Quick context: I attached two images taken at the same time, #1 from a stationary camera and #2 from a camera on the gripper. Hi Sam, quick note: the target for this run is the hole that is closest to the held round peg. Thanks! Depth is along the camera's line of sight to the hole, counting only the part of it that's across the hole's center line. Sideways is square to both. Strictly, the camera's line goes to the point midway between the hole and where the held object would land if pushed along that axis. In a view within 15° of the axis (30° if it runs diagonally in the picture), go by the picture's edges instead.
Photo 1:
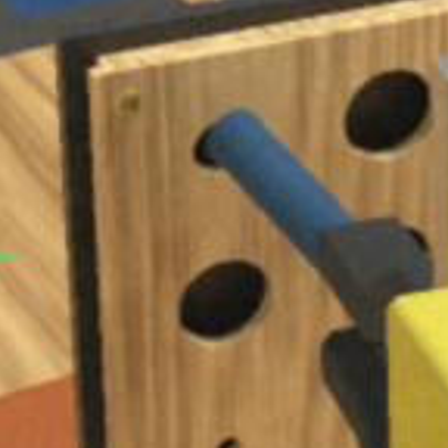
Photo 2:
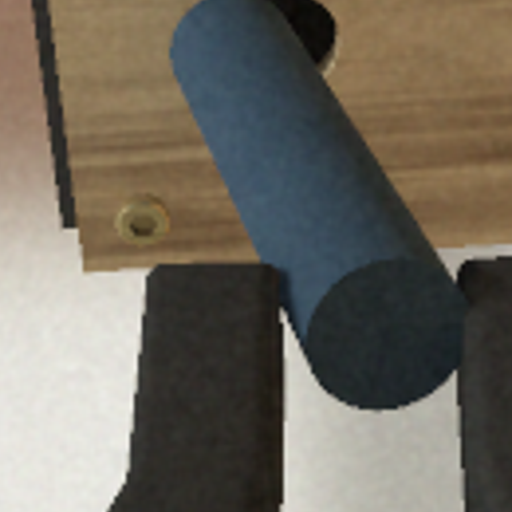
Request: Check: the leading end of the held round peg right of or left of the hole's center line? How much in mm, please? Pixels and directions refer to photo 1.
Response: 2.7 mm right

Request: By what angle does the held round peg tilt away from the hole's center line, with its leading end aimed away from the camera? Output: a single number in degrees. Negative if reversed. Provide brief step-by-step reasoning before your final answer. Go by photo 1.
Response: Leading end at [232, 134]
20 mm back along its center line: [297, 204]
If it were straight, that would be at [277, 193]
The difference has a component of 23.6 px away from the camera
At about 5.21 px/mm, that's 23.6 / 5.21 = 4.5 mm
Its tail end leans asin(4.5 / 20) = 13° that way, so its leading end points toward the camera
Answer: -13

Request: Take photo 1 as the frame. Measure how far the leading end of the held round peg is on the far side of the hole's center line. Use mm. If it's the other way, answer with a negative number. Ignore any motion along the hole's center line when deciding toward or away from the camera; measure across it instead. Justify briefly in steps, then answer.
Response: Photo 1: leading end at [232, 134], hole at [221, 147]
Photo 2: leading end at [232, 51], hole at [277, 44]
Let g be the gap along the axis, d the offset away from photo 1's camera, and s the offset to the right in photo 1
s ≈ 2.7 mm
In photo 1 it looks -0.7 mm out along the axis: 0.57 g + 0.82 d - 0.01 s = -0.7
In photo 2 it looks 0.2 mm out along the axis: 0.51 g - 0.4 d - 0.76 s = 0.2
Solving: g = 2.4 mm, d = -2.5 mm
Answer: -2.5

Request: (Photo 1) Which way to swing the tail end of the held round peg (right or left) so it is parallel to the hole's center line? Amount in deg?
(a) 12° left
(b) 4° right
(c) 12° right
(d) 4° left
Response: d
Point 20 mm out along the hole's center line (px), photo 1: [265, 206]
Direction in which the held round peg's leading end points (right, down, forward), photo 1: [-0.48, -0.48, 0.74]
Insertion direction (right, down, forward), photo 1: [-0.31, -0.37, 0.87]
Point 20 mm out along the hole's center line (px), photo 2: [292, 186]
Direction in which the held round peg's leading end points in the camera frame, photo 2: [-0.26, -0.42, 0.87]
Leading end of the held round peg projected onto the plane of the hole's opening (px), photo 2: [231, 35]
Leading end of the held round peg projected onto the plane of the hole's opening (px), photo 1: [227, 127]
